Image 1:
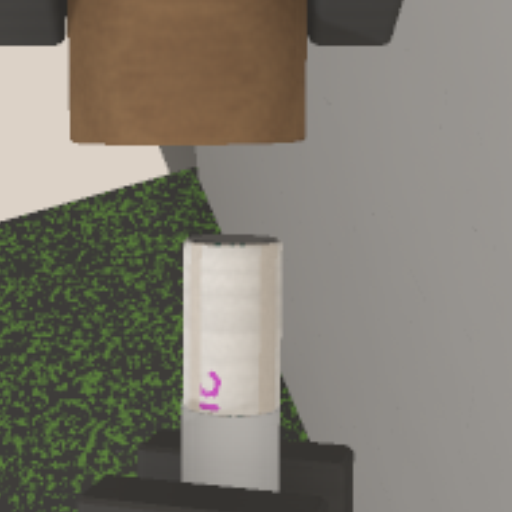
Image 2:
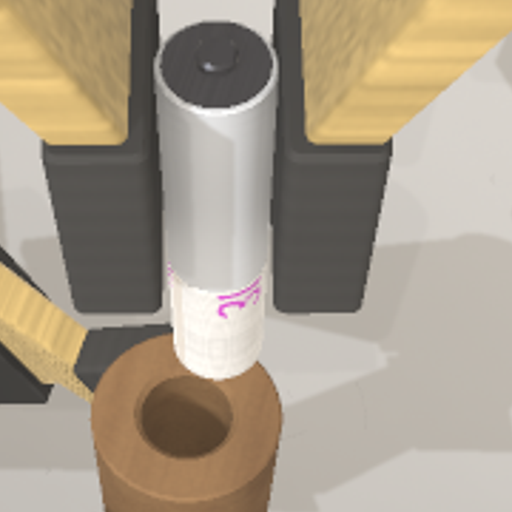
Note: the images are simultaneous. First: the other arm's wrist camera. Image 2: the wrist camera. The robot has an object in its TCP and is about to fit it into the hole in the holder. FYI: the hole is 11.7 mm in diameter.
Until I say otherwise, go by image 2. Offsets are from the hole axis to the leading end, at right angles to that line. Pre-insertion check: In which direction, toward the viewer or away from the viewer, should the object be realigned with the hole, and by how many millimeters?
Toward the viewer, 3.9 mm
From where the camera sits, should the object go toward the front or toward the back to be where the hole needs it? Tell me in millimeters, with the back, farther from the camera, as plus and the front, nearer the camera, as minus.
-3.9 mm
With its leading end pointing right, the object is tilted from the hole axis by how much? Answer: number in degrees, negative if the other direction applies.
2
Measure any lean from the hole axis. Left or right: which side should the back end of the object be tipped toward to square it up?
Right
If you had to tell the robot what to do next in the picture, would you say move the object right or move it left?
I'd say move it left.
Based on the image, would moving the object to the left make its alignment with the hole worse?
No
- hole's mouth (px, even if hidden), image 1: [188, 141]
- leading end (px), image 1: [233, 238]
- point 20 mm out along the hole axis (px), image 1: [189, 331]
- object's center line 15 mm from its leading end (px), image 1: [231, 376]
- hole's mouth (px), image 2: [186, 412]
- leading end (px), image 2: [218, 342]
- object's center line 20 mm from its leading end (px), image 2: [217, 239]
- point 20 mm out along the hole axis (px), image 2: [187, 325]
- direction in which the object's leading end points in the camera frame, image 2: [0.00, 0.39, 0.92]
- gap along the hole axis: 10.4 mm
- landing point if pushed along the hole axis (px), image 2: [215, 386]
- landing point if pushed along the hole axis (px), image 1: [232, 140]
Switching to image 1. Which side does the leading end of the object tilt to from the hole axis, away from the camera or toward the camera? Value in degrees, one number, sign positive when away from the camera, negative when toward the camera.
2
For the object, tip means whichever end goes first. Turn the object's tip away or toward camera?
toward
